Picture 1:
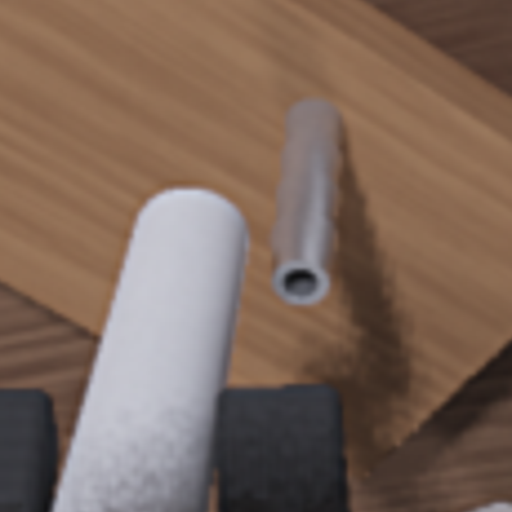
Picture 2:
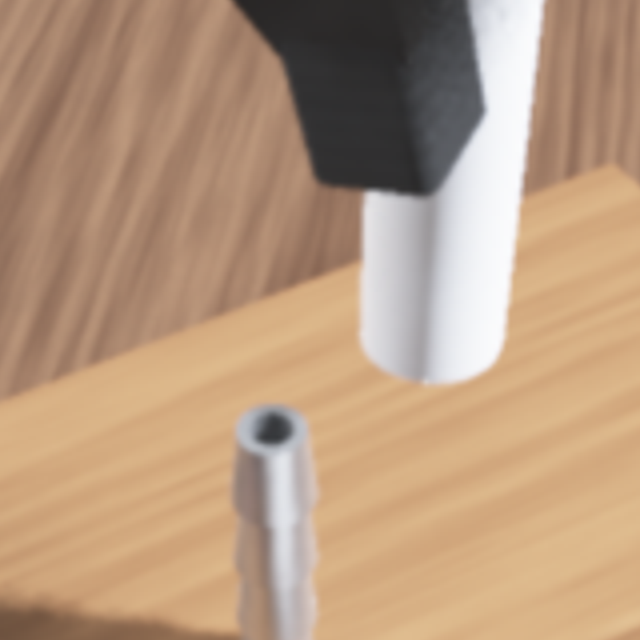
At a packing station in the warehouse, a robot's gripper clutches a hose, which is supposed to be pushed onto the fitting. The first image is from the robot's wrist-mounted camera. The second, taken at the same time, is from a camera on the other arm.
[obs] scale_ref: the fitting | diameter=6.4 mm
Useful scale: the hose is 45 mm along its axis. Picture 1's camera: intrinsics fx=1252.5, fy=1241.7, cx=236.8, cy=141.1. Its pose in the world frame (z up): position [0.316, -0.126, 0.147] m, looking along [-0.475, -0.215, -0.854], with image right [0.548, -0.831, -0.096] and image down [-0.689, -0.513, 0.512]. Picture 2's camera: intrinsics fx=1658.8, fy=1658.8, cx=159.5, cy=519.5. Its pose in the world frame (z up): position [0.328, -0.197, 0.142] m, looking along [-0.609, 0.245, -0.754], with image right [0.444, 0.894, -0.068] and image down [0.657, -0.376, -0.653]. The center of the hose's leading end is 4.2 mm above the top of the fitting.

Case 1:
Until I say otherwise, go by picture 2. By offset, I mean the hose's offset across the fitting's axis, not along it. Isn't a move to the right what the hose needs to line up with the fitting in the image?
No
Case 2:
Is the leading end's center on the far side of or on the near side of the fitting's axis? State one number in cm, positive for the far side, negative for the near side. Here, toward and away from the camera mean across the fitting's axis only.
0.48
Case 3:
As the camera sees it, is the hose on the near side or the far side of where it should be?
the far side
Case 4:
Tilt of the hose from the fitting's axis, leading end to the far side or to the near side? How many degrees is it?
0 degrees
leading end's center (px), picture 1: (192, 234)
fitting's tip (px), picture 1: (300, 282)
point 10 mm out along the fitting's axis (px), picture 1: (294, 357)
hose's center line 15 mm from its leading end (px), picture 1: (166, 353)
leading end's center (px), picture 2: (430, 337)
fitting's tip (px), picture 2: (271, 429)
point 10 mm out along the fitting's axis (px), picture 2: (269, 321)
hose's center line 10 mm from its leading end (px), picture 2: (439, 221)
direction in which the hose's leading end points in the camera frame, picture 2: [0.07, 0.65, 0.75]
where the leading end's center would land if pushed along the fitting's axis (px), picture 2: (427, 382)
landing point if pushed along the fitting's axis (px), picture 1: (199, 206)
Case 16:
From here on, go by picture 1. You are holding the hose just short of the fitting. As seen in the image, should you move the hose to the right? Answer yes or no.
Yes
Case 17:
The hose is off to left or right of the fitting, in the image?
Left
